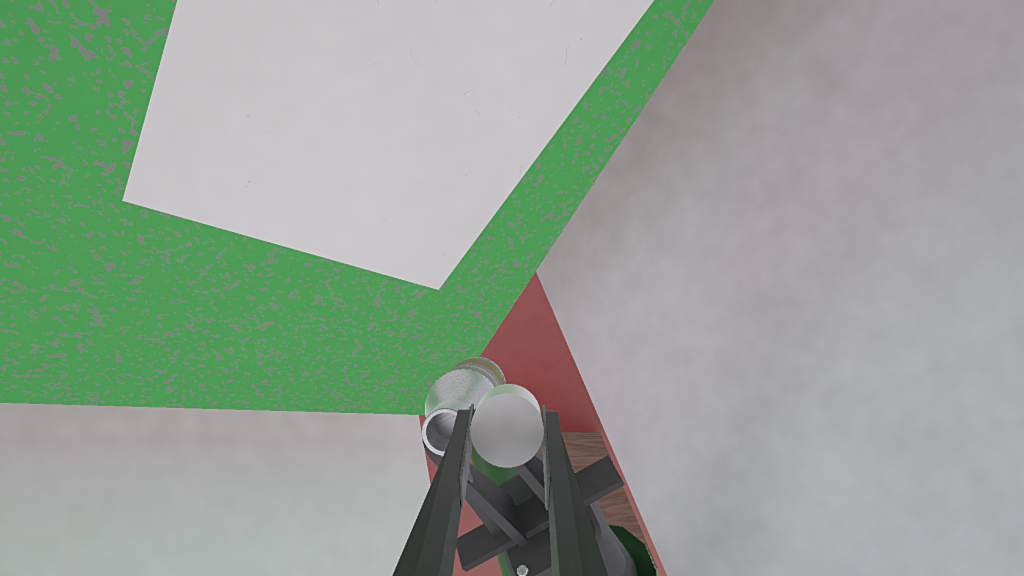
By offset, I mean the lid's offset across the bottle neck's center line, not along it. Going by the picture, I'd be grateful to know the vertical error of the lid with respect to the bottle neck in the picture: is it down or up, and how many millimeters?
Up, 7 mm
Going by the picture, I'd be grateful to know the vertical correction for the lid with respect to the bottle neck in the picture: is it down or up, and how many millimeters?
Down, 7 mm
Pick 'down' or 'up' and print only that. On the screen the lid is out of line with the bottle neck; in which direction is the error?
up
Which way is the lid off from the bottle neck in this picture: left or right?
right
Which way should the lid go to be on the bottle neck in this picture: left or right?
left
